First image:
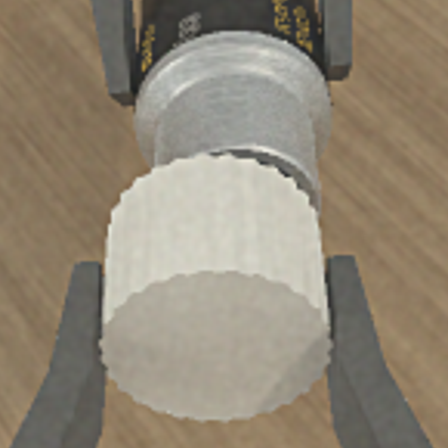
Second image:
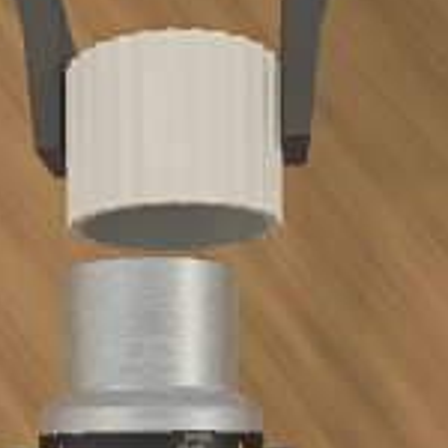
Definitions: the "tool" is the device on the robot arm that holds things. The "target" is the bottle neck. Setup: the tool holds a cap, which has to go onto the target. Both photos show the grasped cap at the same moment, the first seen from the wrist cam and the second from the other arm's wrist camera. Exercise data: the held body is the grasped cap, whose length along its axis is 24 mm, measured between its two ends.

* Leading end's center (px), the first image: (212, 236)
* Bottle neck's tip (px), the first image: (237, 213)
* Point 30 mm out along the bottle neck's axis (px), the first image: (243, 350)
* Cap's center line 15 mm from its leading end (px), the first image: (214, 304)
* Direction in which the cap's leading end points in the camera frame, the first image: [0.02, -0.73, 0.68]
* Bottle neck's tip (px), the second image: (149, 271)
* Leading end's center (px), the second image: (173, 229)
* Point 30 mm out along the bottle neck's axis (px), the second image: (147, 85)
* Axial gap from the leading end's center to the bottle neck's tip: 6.5 mm
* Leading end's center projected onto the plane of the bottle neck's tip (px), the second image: (174, 269)
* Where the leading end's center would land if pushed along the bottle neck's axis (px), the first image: (212, 209)
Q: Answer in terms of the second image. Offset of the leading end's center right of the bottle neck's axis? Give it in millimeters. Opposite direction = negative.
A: 4.1
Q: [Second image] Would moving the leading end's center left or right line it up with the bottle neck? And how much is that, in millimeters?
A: 4.1 mm left
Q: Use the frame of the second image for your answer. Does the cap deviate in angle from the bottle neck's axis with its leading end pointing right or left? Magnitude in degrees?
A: 0°
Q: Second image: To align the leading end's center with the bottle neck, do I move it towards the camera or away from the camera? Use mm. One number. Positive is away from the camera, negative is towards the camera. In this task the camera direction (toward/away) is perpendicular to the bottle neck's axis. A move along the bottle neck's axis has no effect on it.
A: 1.4
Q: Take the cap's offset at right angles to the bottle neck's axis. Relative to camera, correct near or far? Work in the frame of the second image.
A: Far
